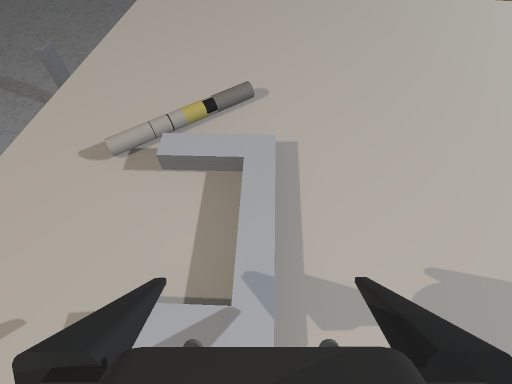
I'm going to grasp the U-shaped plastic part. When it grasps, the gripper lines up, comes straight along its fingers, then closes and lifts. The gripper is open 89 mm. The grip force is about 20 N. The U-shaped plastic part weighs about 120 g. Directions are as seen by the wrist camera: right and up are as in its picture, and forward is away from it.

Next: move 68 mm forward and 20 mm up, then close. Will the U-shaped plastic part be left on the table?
No

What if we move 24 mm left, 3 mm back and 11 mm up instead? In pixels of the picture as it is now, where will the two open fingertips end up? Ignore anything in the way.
(113, 259) and (304, 258)

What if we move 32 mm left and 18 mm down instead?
(98, 319) and (286, 318)
